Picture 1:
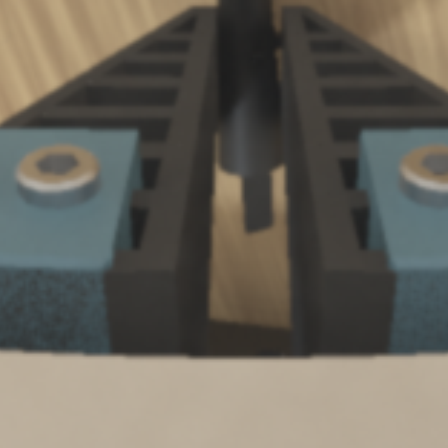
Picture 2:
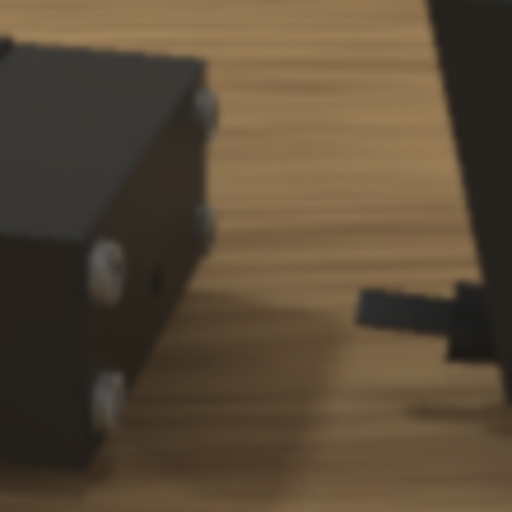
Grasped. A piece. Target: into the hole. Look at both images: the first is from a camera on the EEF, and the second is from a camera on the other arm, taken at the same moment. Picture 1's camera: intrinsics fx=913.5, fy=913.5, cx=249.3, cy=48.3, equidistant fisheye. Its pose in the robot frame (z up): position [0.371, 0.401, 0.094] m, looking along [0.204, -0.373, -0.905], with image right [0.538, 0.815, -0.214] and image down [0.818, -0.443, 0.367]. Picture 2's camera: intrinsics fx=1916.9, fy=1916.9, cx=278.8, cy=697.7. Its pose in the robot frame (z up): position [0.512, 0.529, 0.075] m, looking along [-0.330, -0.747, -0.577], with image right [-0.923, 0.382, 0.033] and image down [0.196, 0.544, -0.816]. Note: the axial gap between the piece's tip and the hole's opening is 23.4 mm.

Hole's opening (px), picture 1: (269, 357)
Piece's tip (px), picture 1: (256, 228)
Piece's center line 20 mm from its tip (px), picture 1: (249, 104)
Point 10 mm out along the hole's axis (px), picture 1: (268, 308)
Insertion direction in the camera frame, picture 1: [0.02, 0.93, 0.37]
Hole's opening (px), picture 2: (156, 281)
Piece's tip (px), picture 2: (356, 309)
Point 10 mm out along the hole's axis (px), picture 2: (240, 290)
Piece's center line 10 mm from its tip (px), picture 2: (441, 320)
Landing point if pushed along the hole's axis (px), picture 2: (161, 289)
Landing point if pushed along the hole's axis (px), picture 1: (258, 347)
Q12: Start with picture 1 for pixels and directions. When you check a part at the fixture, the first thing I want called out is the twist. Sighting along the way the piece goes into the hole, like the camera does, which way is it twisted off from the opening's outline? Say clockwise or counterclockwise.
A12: counterclockwise
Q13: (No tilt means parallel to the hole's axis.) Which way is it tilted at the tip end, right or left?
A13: right
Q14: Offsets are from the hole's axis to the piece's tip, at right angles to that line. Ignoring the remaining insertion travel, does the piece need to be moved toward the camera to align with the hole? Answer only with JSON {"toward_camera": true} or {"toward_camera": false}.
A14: {"toward_camera": true}
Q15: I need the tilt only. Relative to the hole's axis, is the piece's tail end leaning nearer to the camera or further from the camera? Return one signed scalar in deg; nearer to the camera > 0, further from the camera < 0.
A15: -2
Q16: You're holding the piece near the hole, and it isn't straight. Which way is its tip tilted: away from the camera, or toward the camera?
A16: toward
